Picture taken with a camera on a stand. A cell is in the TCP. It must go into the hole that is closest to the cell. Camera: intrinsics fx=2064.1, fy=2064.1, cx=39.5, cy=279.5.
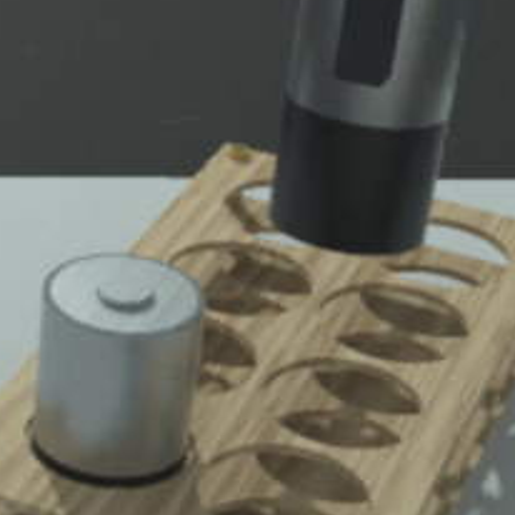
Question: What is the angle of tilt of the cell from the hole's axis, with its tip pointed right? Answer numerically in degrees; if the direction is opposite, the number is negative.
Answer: -1

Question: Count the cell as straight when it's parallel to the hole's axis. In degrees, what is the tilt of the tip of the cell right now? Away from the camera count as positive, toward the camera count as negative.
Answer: -7°

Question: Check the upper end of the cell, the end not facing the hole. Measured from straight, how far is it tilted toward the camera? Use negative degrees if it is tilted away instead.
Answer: -7°

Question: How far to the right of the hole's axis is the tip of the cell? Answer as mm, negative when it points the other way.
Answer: -5.4

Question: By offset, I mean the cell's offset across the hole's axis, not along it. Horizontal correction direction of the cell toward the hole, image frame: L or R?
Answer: R

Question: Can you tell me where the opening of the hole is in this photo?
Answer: (343, 401)

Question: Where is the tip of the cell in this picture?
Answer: (346, 225)

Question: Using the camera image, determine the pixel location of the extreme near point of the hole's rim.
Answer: (336, 447)

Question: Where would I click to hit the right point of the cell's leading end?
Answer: (425, 238)

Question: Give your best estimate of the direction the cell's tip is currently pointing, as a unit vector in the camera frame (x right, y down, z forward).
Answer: [-0.10, 0.91, 0.41]

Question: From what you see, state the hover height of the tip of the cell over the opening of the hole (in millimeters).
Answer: 42.5 mm

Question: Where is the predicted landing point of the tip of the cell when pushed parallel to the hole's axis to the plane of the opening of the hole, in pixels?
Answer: (319, 395)

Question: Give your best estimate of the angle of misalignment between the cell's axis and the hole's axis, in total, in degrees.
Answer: 7°
